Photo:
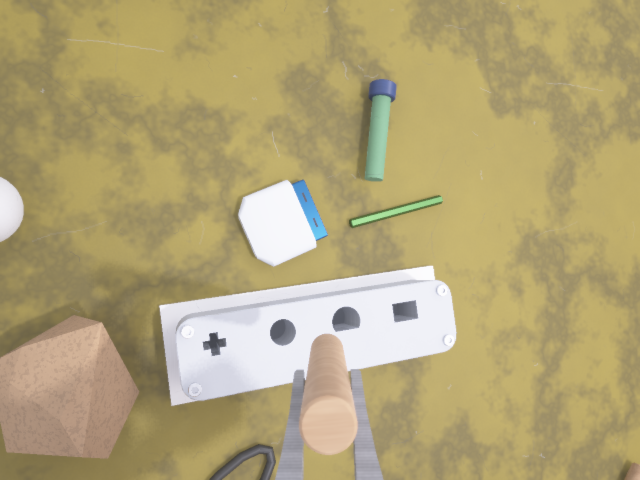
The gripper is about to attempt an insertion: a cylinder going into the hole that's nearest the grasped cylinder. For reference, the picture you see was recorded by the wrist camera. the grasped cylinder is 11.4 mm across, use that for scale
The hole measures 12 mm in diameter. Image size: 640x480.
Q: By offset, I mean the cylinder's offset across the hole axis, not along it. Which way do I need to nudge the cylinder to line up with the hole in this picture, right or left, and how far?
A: Left, 4.6 mm
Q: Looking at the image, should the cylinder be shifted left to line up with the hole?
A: Yes
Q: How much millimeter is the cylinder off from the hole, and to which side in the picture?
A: 4.6 mm to the right
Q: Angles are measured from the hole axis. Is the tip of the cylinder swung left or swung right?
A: It's swung right.
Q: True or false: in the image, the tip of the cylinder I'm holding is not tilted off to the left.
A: True
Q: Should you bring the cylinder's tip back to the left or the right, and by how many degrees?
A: The left, 16°
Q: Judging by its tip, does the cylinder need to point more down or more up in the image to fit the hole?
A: down
